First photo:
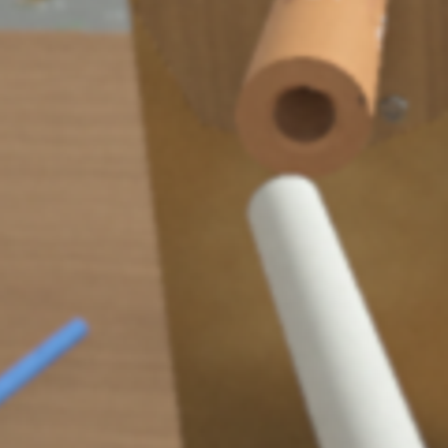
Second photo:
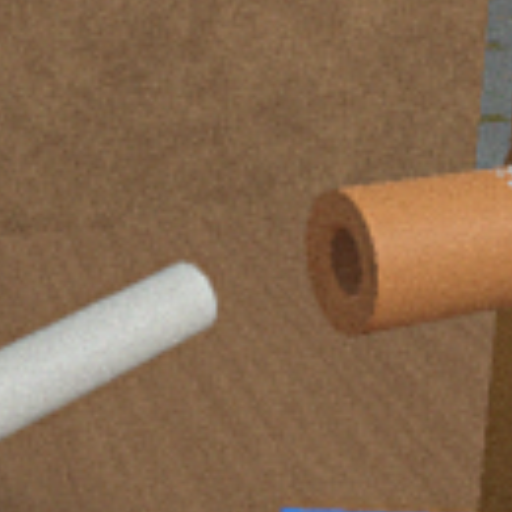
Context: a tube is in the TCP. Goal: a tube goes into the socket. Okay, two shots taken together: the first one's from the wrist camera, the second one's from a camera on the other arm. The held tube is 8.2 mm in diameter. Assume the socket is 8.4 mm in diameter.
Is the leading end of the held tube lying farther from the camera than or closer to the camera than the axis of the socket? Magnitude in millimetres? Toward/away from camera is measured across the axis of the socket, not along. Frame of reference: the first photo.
Farther, 1.3 mm
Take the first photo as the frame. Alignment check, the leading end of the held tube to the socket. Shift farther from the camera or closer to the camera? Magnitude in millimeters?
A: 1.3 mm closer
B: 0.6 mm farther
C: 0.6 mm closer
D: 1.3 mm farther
A
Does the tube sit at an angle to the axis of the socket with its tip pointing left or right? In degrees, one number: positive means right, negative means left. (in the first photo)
-20.5
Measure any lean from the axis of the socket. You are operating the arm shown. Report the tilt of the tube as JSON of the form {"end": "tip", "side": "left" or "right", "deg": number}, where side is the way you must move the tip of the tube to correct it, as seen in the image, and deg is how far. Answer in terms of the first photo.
{"end": "tip", "side": "right", "deg": 20.5}
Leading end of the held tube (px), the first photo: (283, 206)
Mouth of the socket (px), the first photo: (303, 118)
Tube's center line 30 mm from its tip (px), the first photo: (353, 399)
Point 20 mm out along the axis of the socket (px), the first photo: (284, 198)
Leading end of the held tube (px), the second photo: (191, 295)
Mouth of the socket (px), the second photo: (340, 262)
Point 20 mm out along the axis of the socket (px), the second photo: (189, 286)
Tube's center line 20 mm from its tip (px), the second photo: (52, 367)
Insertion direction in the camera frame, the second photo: [0.88, -0.06, 0.47]
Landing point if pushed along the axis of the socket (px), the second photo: (338, 272)
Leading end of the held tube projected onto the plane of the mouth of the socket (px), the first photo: (302, 127)
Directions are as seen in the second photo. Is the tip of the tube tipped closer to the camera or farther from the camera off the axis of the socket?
Farther
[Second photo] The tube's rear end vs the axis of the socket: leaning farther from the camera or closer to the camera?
Closer
